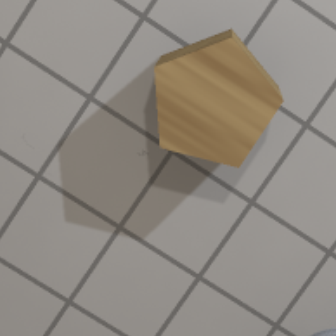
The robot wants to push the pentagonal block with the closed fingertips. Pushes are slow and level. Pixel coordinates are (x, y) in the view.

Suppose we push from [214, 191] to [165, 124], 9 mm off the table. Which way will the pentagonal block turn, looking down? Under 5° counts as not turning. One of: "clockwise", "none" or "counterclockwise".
clockwise
